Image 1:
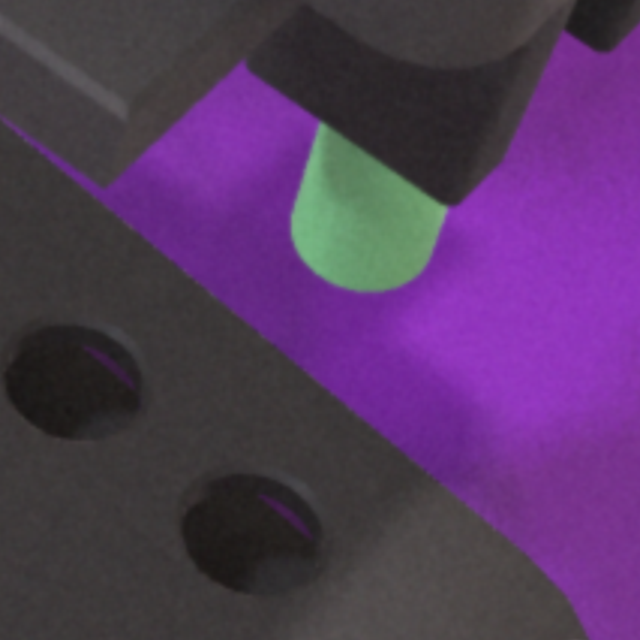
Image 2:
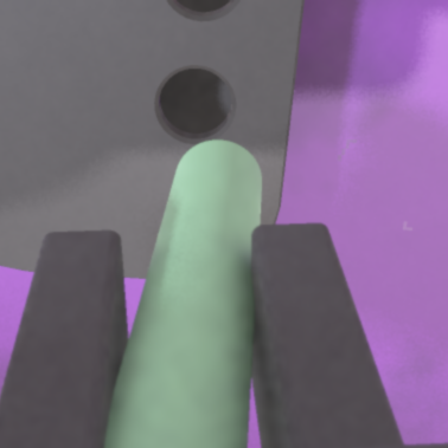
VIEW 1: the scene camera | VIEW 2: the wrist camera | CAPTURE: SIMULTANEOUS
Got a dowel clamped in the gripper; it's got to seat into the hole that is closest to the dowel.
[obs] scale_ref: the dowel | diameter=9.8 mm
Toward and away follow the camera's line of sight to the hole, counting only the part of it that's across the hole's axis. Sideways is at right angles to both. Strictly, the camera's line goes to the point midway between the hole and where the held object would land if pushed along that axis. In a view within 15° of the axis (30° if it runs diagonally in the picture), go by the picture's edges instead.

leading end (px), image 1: (362, 231)
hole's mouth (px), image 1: (254, 529)
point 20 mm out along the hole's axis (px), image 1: (312, 378)
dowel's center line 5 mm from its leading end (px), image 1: (375, 190)
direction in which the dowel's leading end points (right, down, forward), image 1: [-0.01, 0.52, 0.85]
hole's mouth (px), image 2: (195, 105)
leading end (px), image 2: (218, 181)
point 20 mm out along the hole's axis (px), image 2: (191, 155)
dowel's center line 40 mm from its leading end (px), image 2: (184, 386)
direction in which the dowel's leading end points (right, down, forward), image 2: [0.07, -0.48, 0.88]
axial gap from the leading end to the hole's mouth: 33 mm
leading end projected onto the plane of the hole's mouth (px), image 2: (219, 94)
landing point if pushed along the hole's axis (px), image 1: (264, 488)

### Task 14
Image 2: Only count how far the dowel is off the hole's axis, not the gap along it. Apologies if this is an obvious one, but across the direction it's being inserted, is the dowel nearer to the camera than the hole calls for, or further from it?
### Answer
nearer

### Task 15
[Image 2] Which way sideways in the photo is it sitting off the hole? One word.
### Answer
right

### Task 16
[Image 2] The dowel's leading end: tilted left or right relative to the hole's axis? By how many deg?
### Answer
right, 3.5 degrees

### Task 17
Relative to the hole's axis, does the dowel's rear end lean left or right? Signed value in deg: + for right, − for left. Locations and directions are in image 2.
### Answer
-3.5

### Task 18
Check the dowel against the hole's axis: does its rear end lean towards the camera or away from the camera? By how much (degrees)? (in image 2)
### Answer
towards, 0.3 degrees

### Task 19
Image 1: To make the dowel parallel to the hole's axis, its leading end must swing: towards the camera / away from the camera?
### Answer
towards

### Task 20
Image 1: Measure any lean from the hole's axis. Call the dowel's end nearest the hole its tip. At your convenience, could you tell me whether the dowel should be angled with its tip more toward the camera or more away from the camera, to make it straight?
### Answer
Toward
